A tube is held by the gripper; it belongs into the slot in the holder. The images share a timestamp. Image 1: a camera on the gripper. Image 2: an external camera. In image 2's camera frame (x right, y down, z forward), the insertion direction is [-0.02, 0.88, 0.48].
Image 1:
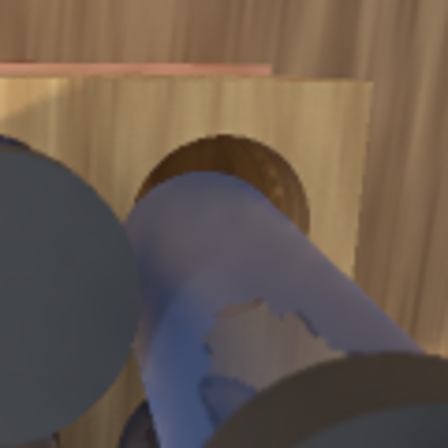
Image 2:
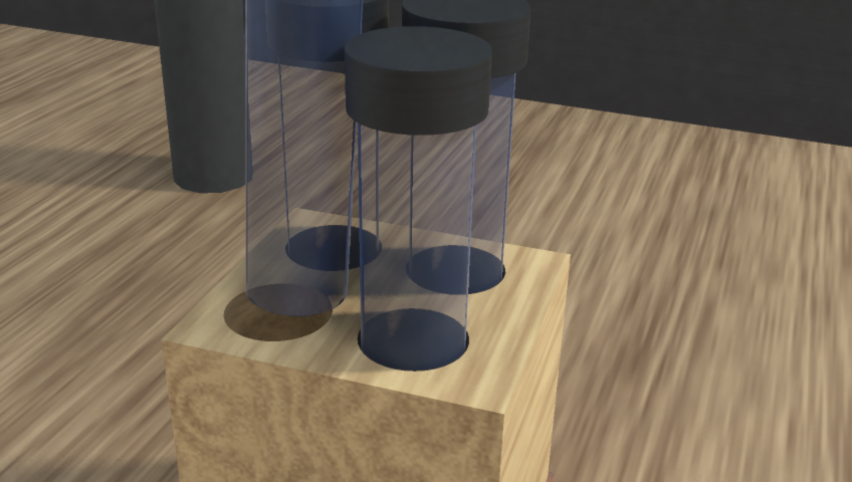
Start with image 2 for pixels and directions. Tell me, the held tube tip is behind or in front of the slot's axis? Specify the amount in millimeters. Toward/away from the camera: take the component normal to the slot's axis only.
2 mm behind

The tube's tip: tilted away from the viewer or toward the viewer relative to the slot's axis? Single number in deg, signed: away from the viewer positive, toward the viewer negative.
-1

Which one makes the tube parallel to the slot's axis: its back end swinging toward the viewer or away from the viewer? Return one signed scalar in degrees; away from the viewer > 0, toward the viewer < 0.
-1

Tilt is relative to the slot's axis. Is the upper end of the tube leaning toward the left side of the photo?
No

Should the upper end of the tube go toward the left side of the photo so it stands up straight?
Yes
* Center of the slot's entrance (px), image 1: (219, 228)
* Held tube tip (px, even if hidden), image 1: (198, 258)
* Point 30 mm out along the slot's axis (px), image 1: (259, 254)
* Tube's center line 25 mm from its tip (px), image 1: (219, 293)
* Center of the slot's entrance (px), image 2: (278, 311)
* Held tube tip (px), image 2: (296, 293)
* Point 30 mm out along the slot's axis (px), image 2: (271, 202)
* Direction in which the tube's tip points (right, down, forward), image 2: [-0.08, 0.89, 0.45]
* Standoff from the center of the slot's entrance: 4 mm
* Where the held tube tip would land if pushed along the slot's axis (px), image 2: (297, 305)
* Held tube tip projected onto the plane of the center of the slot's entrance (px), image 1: (195, 255)
